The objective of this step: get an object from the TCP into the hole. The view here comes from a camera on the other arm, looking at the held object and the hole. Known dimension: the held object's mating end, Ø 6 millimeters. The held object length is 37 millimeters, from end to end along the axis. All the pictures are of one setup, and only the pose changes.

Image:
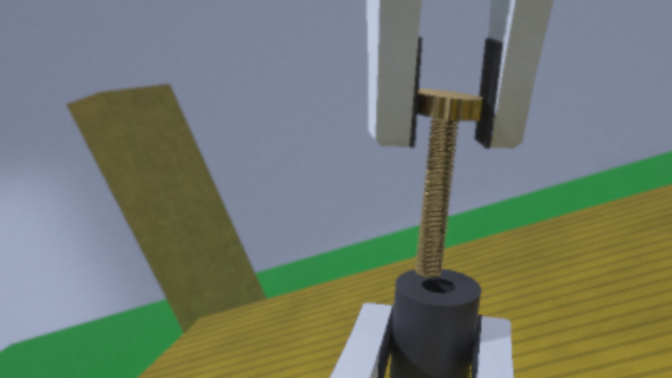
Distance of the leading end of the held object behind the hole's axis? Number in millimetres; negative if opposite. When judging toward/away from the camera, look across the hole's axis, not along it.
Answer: +2

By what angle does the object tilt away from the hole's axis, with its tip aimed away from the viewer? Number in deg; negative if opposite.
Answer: -4

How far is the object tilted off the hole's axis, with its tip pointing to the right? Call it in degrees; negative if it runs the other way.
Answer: -1
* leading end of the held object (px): (428, 273)
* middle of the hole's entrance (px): (438, 285)
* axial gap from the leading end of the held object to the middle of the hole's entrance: 2 mm

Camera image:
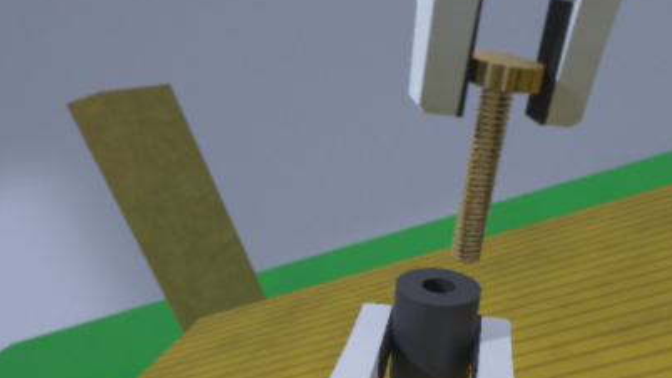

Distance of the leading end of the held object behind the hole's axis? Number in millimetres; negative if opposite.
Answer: -8

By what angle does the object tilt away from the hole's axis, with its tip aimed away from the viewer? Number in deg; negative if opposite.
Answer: +2

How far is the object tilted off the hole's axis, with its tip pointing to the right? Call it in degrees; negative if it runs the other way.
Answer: -4
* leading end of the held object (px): (465, 257)
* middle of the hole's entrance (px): (438, 285)
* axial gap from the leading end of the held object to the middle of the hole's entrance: 10 mm

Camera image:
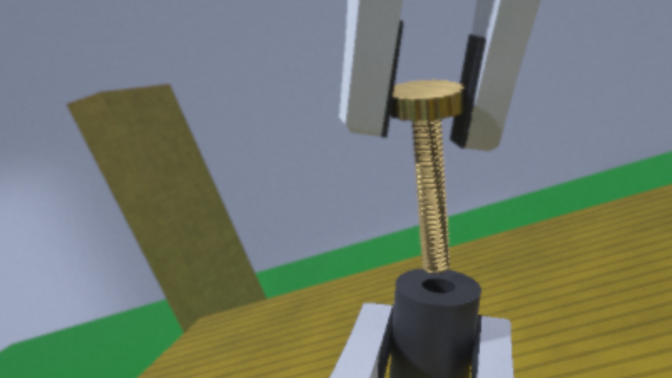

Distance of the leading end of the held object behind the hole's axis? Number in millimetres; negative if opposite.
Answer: +1

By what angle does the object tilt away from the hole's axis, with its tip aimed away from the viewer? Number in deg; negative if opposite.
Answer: +5

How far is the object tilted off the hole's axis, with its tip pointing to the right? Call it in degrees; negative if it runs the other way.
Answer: +8
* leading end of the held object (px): (436, 267)
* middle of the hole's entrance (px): (438, 285)
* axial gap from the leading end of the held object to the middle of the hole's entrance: 4 mm

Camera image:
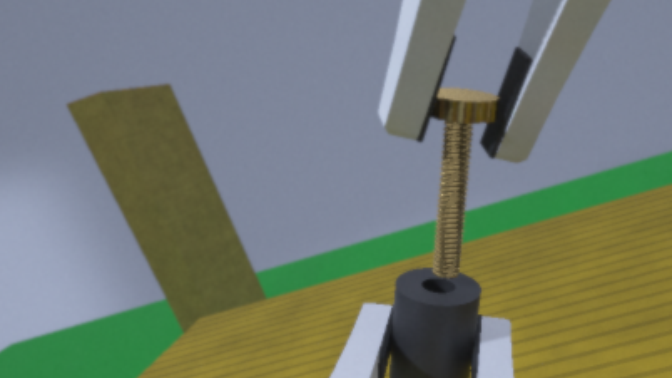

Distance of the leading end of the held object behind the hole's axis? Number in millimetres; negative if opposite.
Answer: +2

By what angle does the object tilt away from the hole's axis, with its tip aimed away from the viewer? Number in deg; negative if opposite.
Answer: 0

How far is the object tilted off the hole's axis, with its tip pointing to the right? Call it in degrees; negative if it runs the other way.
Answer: +1
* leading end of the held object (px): (445, 273)
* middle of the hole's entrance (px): (438, 285)
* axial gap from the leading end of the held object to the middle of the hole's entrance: 2 mm

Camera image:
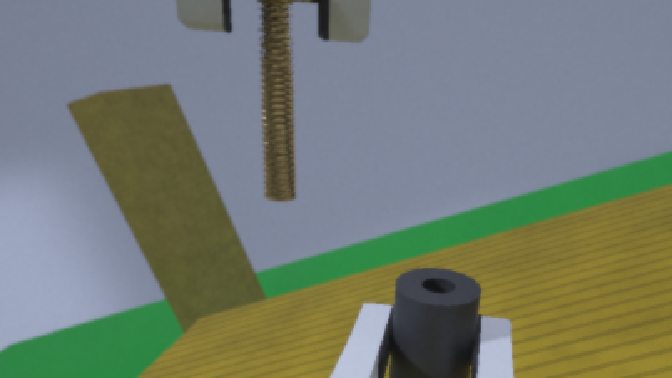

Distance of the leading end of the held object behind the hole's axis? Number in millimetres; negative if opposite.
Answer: -5

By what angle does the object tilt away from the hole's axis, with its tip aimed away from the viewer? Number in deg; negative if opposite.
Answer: -3

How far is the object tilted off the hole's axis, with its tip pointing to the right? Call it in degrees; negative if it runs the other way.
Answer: 0
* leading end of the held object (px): (280, 197)
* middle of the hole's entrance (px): (438, 285)
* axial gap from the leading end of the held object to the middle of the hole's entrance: 19 mm
